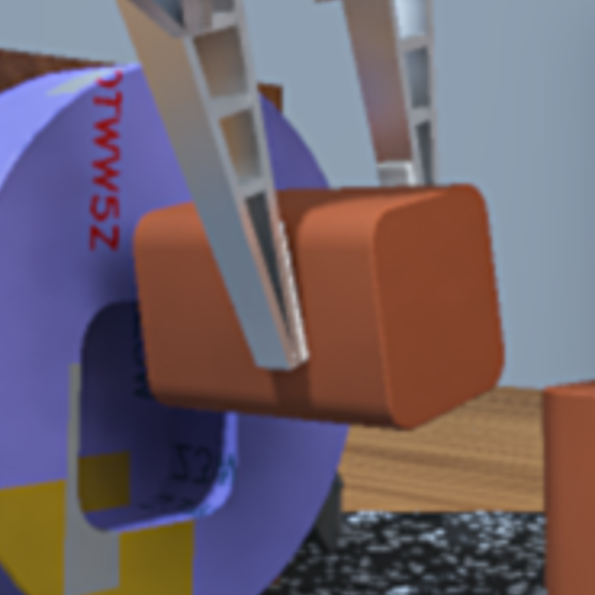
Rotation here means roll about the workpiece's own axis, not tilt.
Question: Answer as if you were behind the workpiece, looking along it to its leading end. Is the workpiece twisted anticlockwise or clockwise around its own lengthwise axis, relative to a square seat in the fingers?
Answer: clockwise
